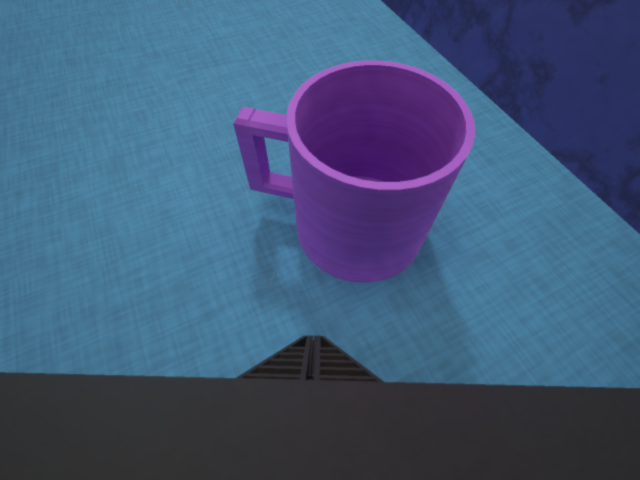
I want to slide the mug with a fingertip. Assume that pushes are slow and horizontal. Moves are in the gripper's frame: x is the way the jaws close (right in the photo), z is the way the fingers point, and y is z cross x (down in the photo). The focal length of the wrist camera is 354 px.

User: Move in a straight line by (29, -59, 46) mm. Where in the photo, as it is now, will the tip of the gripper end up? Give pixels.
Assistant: (372, 203)

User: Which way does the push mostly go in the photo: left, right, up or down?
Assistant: up

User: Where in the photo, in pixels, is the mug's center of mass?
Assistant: (355, 186)

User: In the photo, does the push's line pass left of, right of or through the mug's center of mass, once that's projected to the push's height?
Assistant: Right of it

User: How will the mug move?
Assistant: It slides, and turns counterclockwise by about 20° (seen from above).

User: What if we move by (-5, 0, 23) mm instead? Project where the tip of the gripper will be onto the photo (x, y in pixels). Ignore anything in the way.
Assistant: (303, 323)

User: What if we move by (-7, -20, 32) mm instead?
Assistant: (303, 279)
